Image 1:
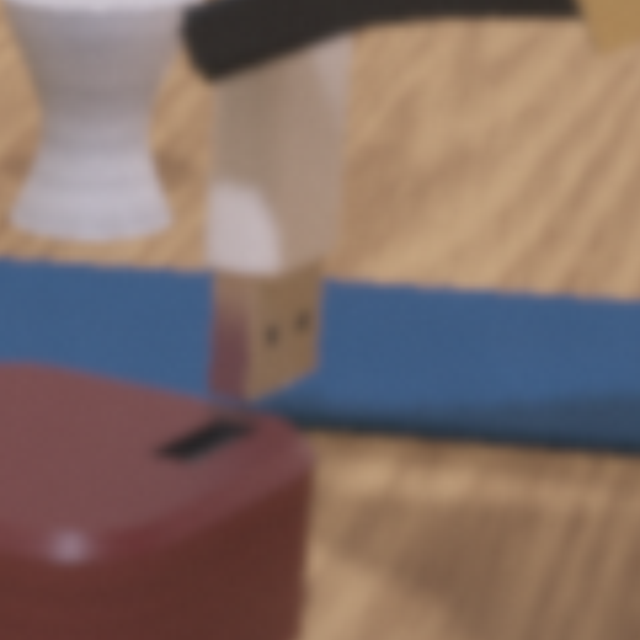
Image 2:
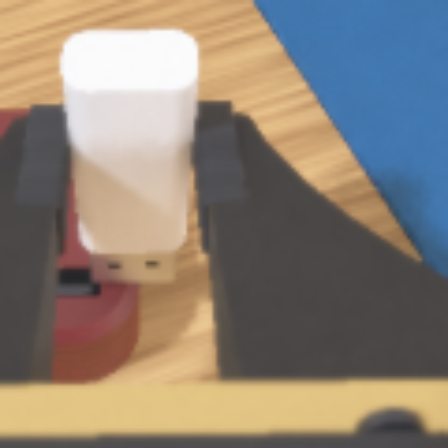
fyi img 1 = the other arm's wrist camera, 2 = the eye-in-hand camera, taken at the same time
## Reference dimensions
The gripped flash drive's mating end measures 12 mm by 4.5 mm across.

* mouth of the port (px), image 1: (205, 440)
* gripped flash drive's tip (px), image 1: (262, 382)
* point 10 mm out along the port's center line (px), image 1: (211, 335)
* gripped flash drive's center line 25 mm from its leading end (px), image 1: (280, 117)
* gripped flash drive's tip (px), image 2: (133, 268)
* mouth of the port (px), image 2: (59, 282)
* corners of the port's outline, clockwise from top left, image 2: (17, 269), (100, 266), (101, 296), (16, 298)
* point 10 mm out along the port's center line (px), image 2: (54, 251)
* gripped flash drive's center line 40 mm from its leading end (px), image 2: (130, 111)
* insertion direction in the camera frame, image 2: [0.02, 0.51, 0.86]
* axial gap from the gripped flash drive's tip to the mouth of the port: 2.5 mm
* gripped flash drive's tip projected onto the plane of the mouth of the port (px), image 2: (133, 275)
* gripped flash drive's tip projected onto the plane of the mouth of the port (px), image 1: (260, 408)
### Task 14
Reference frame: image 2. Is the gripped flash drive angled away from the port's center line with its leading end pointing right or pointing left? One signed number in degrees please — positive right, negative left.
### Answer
0
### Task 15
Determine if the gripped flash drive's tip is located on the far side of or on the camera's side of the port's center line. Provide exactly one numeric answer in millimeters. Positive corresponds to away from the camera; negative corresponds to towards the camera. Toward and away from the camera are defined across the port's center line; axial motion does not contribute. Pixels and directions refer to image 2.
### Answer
0.0
